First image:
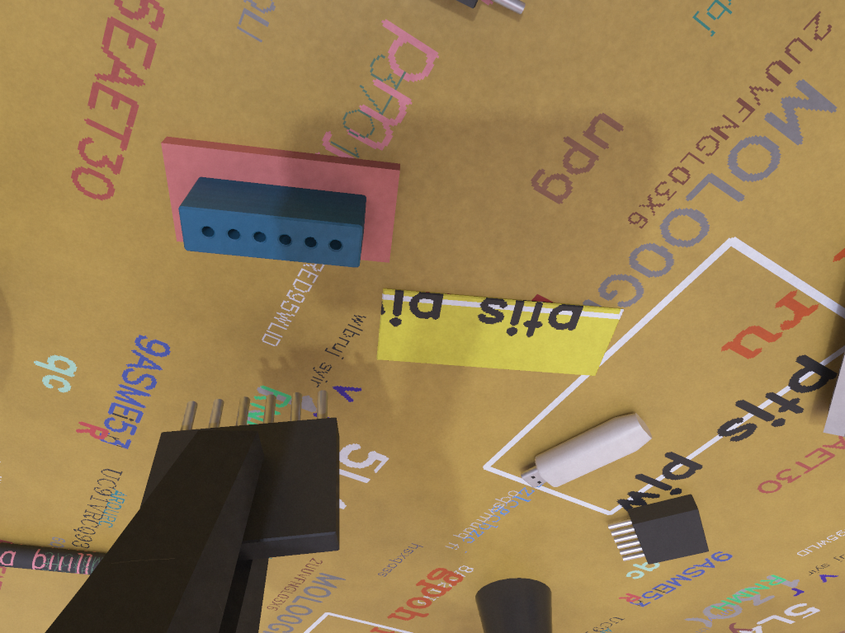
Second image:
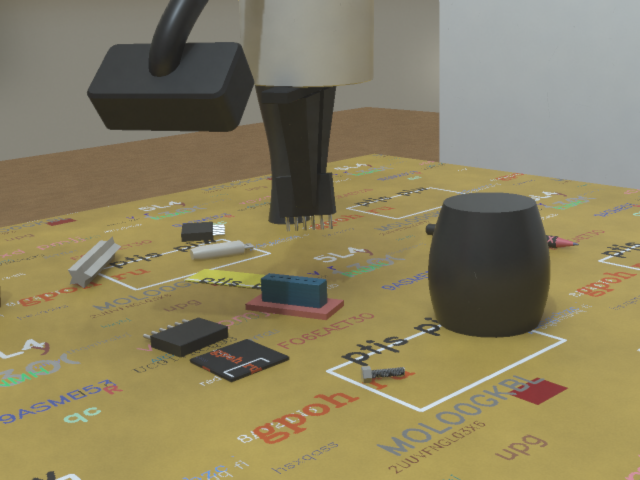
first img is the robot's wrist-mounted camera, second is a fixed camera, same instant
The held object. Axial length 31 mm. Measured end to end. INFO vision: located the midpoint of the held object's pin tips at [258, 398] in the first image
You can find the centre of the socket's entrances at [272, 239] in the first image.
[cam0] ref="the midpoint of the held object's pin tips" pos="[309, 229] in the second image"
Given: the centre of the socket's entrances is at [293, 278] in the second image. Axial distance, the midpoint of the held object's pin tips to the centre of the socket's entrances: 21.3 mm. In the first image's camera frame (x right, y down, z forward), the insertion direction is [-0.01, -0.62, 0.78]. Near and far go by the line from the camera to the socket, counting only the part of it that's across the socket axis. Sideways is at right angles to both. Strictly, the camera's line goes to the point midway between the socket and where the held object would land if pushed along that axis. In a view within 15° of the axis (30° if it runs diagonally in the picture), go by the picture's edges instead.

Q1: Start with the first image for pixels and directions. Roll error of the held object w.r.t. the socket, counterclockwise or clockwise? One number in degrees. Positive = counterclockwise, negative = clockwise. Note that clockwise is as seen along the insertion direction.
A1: 8
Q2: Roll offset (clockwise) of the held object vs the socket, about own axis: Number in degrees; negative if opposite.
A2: -8
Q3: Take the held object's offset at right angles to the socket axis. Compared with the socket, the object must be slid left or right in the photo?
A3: Left
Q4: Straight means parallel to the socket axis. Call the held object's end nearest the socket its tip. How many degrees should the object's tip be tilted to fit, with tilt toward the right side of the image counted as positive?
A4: 6°
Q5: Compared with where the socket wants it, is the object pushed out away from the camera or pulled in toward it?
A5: Pushed out
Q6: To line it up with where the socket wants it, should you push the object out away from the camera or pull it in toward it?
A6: Pull in
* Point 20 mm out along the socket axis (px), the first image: [250, 298]
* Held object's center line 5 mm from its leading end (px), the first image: [255, 419]
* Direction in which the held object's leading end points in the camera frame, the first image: [-0.10, -0.67, 0.74]
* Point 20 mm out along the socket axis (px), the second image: [291, 243]
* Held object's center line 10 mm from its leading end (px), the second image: [307, 212]
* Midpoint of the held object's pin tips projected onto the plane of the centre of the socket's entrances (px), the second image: [311, 266]
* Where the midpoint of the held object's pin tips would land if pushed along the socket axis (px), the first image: [277, 329]
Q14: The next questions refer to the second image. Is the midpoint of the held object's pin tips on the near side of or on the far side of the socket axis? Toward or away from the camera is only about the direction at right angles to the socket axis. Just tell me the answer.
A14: Far side
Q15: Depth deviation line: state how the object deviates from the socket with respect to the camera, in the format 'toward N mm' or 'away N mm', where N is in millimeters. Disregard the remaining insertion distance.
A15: away 22 mm
